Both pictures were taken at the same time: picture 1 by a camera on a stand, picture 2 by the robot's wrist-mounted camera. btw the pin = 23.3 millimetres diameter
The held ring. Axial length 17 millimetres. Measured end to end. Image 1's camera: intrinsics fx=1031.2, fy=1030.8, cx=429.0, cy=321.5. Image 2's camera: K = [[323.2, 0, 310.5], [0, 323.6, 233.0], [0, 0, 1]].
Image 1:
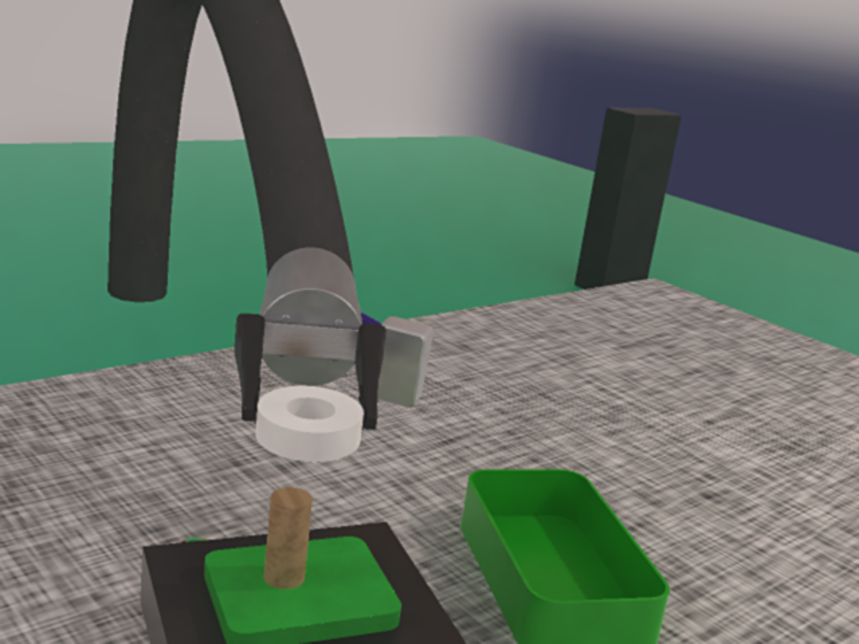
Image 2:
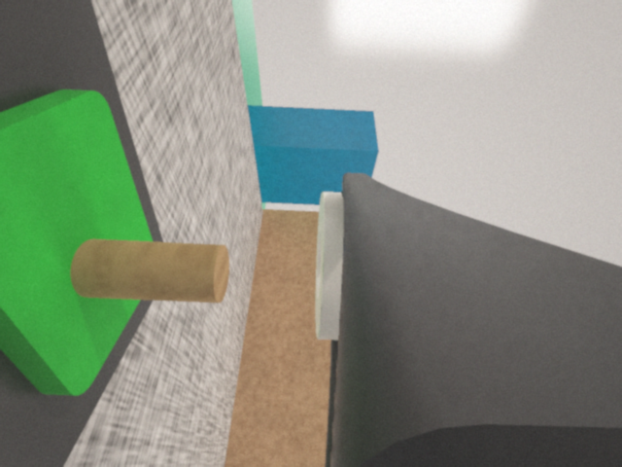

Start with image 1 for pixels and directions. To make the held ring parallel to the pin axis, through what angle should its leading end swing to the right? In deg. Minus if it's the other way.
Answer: 0
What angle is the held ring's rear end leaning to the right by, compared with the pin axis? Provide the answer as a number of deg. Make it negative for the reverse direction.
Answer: 0
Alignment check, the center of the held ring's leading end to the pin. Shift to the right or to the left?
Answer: left
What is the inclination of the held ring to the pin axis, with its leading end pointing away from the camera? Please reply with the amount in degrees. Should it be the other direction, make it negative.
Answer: 1
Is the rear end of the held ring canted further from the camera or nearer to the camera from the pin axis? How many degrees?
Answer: nearer, 1°
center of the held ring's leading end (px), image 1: [308, 436]
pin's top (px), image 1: [291, 497]
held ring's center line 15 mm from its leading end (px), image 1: [310, 412]
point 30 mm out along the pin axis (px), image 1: [296, 449]
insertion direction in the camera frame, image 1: [-0.13, 0.93, 0.33]
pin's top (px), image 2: [222, 273]
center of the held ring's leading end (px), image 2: [318, 264]
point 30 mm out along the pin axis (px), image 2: [296, 276]
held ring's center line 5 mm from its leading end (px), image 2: [331, 264]
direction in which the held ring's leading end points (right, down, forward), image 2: [-1.00, -0.04, -0.02]
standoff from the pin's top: 38.8 mm
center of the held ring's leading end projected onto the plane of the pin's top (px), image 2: [221, 259]
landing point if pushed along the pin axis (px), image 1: [302, 498]
